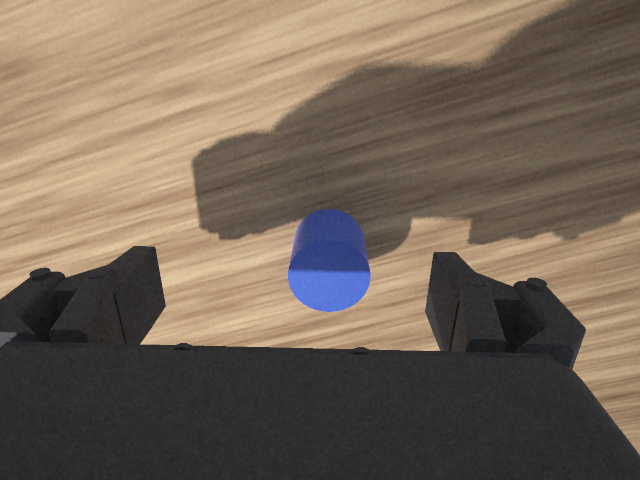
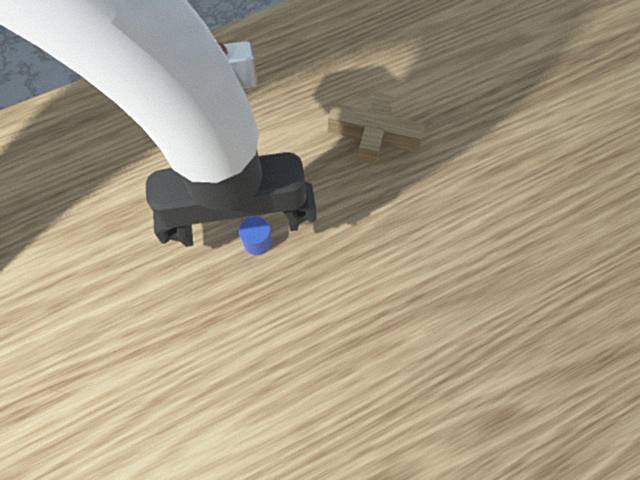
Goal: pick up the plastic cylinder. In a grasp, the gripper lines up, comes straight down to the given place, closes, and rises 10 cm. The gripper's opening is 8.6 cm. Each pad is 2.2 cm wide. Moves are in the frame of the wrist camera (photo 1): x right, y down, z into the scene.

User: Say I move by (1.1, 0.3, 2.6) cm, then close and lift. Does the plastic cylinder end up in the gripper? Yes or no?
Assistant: Yes

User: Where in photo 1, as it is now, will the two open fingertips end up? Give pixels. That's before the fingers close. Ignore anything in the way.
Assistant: (216, 280) and (440, 284)

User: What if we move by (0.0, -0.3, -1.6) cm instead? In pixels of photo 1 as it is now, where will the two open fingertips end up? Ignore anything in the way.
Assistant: (138, 274) and (444, 280)
